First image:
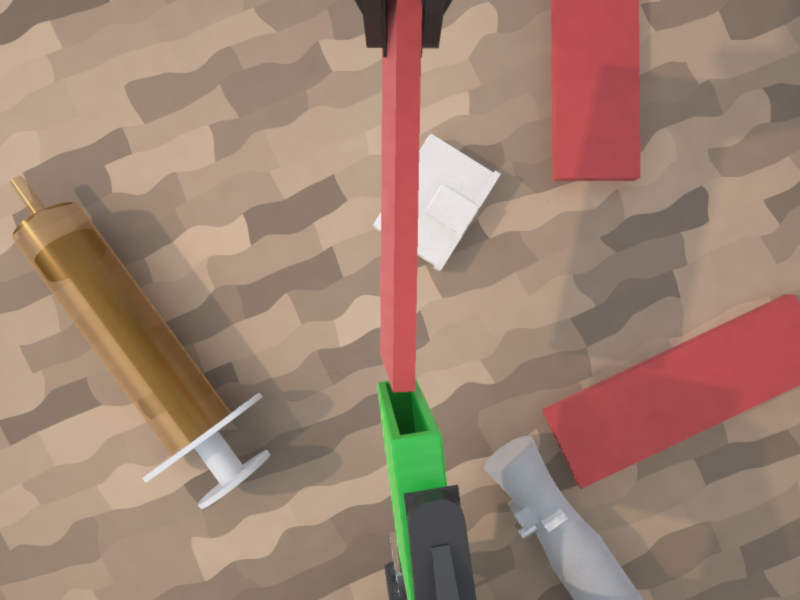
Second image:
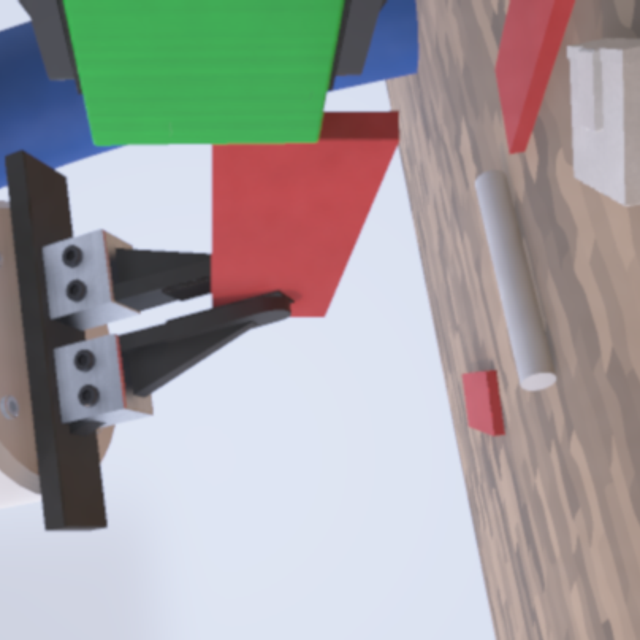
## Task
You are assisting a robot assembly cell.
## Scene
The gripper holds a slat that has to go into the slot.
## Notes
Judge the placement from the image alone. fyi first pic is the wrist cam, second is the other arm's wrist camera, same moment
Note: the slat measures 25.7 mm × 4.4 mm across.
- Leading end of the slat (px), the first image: [395, 371]
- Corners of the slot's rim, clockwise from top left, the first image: [385, 383], [408, 379], [429, 430], [400, 435]
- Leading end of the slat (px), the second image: [305, 125]
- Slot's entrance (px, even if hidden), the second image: [205, 117]
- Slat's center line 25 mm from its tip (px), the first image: [397, 254]
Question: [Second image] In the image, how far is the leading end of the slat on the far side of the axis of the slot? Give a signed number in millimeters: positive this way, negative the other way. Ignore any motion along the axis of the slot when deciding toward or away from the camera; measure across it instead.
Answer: 1.2
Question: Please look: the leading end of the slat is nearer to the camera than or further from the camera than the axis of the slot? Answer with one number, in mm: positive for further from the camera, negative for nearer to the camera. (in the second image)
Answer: 1.2
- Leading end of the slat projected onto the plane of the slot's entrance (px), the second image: [306, 116]
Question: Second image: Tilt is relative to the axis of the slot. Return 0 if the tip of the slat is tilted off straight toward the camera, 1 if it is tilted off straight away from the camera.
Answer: 0
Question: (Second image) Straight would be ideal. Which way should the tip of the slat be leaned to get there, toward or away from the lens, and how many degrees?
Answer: Away from the lens, 7.3°
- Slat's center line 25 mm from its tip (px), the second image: [290, 200]
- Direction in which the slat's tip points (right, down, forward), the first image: [-0.01, 0.98, 0.17]
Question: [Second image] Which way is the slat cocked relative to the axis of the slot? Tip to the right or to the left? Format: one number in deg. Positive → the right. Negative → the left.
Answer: 0.6
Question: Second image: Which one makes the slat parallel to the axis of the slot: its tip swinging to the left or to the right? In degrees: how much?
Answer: Left, 0.6°
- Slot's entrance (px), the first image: [405, 404]
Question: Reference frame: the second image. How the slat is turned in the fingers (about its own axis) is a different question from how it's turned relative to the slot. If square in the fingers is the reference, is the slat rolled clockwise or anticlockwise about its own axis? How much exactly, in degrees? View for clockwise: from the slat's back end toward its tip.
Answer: Anticlockwise, 7.4°
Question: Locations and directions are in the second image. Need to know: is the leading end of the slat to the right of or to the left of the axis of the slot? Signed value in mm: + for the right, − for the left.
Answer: 13.6
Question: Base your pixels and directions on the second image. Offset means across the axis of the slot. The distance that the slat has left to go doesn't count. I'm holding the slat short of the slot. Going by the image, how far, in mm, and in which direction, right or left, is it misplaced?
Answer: 13.6 mm, right
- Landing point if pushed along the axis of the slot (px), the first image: [397, 380]
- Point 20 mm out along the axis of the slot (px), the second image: [206, 196]
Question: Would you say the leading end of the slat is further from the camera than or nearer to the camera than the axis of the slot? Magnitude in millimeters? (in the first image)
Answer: Further, 13.6 mm
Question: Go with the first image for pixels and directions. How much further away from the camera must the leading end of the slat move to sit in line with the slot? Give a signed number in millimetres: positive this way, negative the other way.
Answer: -13.6
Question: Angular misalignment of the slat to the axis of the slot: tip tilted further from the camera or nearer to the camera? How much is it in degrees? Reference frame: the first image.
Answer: Nearer, 0.6°
